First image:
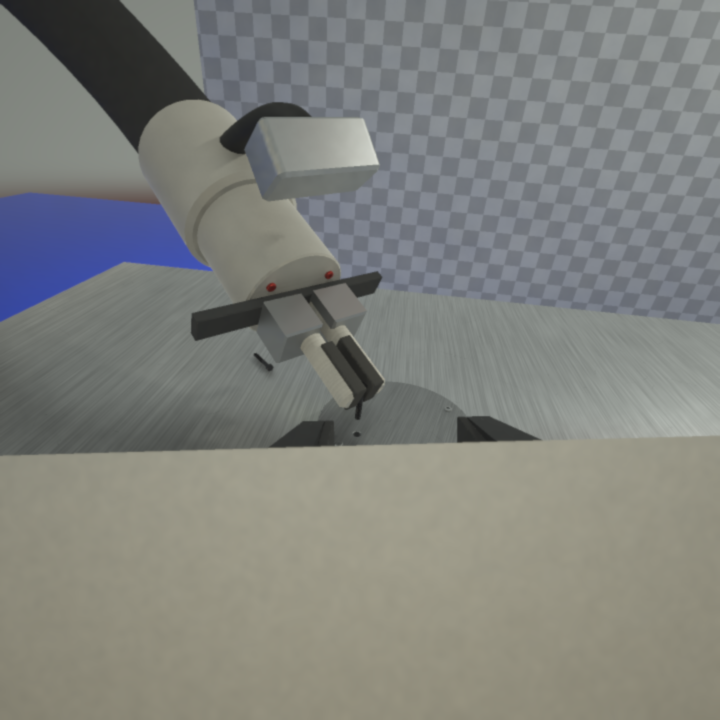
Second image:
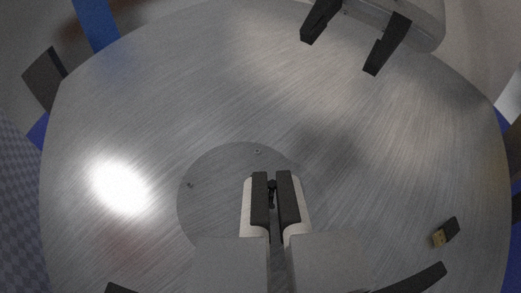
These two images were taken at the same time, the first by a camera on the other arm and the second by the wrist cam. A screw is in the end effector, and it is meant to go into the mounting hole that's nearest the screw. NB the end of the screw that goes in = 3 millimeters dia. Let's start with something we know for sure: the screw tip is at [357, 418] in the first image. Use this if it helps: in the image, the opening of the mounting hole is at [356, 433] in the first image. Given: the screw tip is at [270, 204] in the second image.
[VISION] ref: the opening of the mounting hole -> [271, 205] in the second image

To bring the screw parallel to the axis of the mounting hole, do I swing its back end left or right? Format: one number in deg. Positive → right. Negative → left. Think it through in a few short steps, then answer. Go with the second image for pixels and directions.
Tip at [270, 204]
20 mm back along its center line: [272, 185]
If it were straight, that would be at [270, 190]
The difference has a component of 2.2 px right
At about 2.17 px/mm, that's 2.2 / 2.17 = 1.0 mm
Its back end leans asin(1.0 / 20) = 3° that way, so its tip points left
Final answer: -3

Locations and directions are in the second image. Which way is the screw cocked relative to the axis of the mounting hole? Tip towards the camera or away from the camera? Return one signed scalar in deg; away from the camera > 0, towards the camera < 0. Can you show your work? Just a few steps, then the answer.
If it were straight, the screw would be seen about 18° from end-on
It's seen about 25° from end-on
Its back end leans 25 - 18 = 7° away from the camera, so its tip points towards the camera
Final answer: -7
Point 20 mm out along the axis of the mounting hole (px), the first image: [359, 402]
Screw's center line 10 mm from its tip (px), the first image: [359, 403]
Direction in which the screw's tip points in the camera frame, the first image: [-0.10, 0.77, 0.63]
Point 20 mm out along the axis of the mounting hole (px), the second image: [272, 194]
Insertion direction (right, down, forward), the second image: [0.05, 0.58, 0.82]
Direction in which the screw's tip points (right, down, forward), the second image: [-0.01, 0.67, 0.74]
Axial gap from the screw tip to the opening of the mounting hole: 8.7 mm
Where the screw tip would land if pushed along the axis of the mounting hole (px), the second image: [270, 208]
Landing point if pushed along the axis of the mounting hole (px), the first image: [356, 431]
